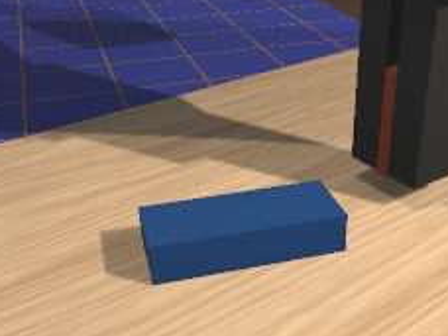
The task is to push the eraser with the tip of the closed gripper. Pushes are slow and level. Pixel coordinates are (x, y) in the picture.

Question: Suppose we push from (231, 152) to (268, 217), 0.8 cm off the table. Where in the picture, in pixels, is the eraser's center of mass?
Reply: (242, 229)

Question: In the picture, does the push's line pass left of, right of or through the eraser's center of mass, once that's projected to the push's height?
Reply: Right of it

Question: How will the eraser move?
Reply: It slides, and turns clockwise by about 40° (seen from above).
